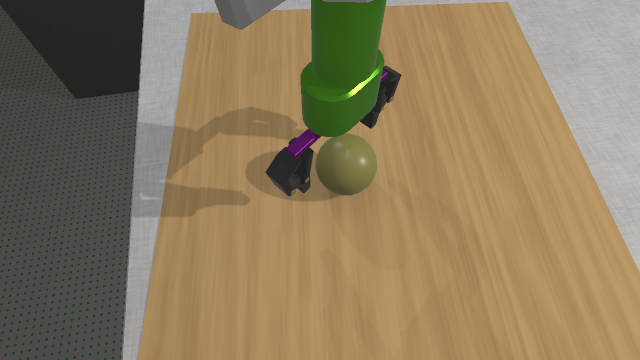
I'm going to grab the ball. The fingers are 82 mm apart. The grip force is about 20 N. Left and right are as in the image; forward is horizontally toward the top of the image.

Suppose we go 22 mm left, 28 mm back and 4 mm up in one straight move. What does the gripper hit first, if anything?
The ball
